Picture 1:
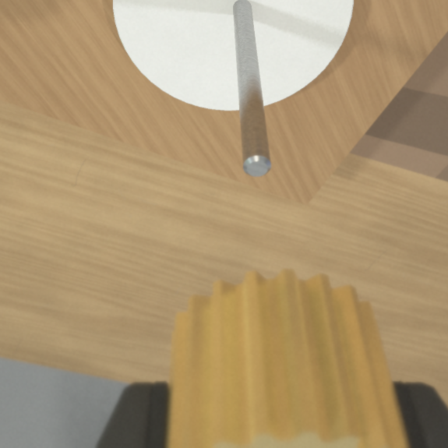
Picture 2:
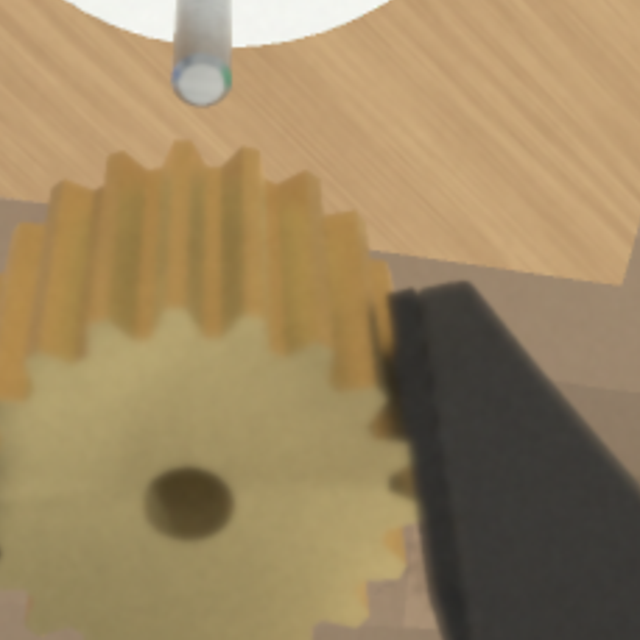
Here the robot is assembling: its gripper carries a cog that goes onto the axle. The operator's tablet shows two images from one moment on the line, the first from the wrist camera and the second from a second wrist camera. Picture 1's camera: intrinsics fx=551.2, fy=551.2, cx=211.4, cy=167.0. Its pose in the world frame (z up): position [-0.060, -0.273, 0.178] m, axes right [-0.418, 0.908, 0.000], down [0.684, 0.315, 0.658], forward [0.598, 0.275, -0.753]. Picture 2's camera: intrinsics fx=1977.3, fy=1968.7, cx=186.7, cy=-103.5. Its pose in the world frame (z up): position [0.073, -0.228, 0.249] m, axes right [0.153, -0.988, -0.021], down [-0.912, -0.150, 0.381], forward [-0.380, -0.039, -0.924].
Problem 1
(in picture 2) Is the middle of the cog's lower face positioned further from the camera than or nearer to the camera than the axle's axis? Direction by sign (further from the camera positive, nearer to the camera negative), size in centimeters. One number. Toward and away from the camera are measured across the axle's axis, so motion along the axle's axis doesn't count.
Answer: 0.0
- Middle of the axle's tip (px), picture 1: (257, 168)
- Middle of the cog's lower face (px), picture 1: (273, 332)
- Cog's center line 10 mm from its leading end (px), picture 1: (280, 405)
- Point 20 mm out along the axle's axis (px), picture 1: (265, 255)
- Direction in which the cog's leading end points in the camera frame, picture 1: [0.00, -0.66, 0.75]
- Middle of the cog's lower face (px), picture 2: (193, 316)
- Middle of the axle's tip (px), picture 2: (201, 84)
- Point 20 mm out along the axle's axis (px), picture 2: (197, 211)
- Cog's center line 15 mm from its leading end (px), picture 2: (189, 460)
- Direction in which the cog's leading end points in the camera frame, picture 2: [0.02, -0.38, 0.92]
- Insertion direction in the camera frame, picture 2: [0.02, -0.38, 0.92]
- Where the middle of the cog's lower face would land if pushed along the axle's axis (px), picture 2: (200, 84)
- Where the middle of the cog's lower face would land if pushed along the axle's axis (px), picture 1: (257, 168)
